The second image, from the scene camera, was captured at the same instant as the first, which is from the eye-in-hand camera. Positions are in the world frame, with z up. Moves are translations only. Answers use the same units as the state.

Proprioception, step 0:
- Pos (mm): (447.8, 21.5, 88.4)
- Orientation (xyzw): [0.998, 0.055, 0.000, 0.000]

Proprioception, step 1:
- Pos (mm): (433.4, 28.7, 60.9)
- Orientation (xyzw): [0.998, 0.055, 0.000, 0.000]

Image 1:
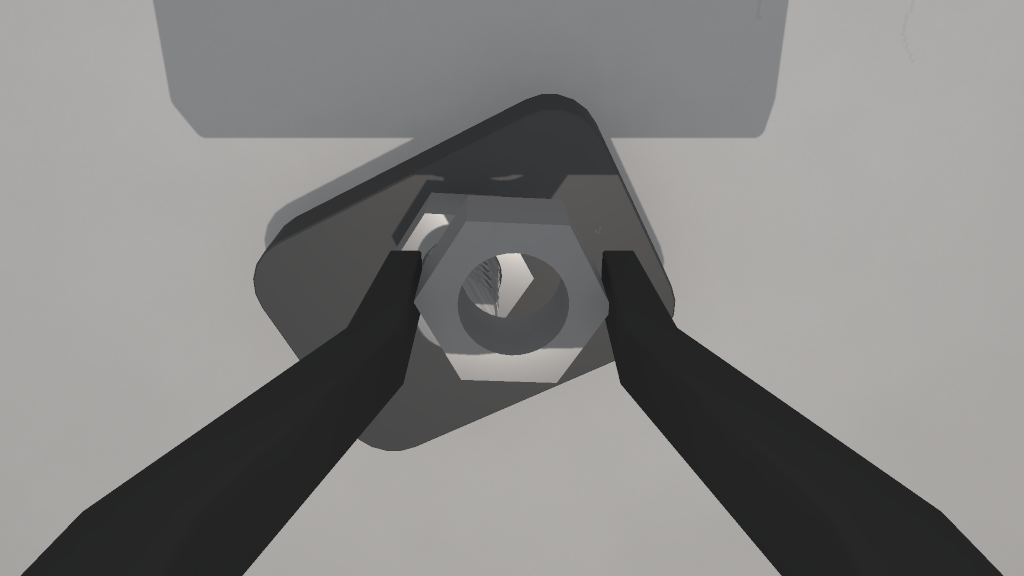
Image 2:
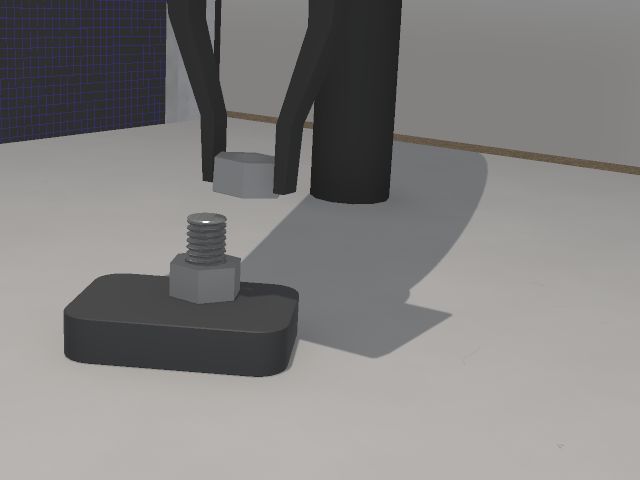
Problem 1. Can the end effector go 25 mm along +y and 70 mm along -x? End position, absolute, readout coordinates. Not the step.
(363.4, 53.7, 60.9)

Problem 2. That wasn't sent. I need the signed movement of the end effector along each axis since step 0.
(-14.4, 7.2, -27.5)
